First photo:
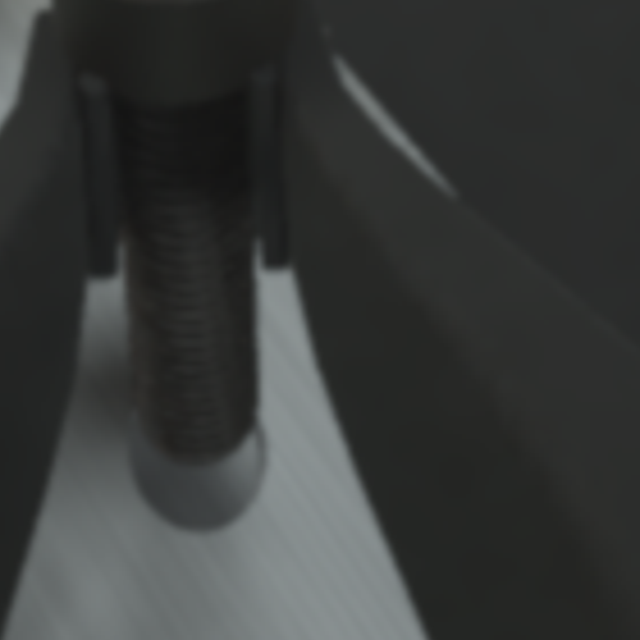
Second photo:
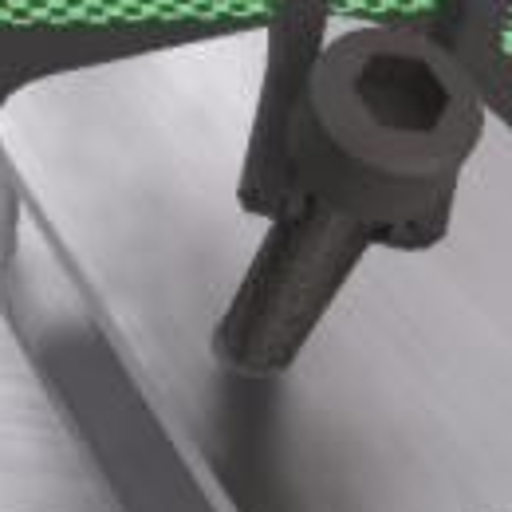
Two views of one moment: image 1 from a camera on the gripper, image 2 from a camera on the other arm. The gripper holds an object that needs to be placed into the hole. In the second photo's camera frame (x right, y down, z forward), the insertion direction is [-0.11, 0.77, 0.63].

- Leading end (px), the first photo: (197, 402)
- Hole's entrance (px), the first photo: (197, 447)
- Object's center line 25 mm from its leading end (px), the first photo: (187, 234)
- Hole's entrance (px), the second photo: (253, 344)
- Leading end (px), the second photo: (258, 337)
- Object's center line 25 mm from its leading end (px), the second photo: (302, 262)
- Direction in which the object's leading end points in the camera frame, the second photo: [-0.18, 0.53, 0.83]
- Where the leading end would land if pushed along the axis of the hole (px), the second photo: (254, 358)
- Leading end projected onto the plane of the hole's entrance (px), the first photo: (192, 414)

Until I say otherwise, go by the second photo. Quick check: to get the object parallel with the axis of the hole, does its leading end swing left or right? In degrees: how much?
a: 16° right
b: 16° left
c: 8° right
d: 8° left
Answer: c

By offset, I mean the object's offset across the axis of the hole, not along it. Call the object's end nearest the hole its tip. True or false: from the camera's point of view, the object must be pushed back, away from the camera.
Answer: True

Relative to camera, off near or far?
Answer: Near

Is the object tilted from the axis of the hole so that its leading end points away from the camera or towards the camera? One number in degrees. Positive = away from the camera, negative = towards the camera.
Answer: 17

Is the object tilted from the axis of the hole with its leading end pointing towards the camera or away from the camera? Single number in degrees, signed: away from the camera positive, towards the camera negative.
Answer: 17

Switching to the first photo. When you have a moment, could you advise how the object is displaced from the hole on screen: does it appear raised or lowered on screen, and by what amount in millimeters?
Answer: Raised, 2.8 mm

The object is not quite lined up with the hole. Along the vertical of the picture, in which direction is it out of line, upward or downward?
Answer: Upward
